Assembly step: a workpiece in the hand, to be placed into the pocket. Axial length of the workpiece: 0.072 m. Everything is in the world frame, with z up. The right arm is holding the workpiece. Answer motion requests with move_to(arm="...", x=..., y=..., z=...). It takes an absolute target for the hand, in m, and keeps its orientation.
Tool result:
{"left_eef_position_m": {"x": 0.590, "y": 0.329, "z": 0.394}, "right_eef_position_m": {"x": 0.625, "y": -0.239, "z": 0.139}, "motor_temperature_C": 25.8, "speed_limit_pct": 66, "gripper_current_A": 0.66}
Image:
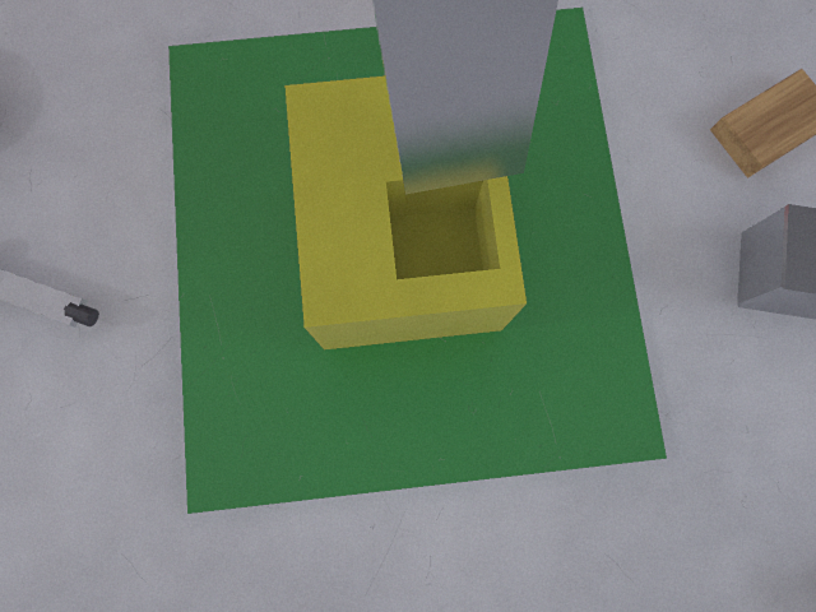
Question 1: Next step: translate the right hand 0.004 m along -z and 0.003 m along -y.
move_to(arm="right", x=0.625, y=-0.242, z=0.135)
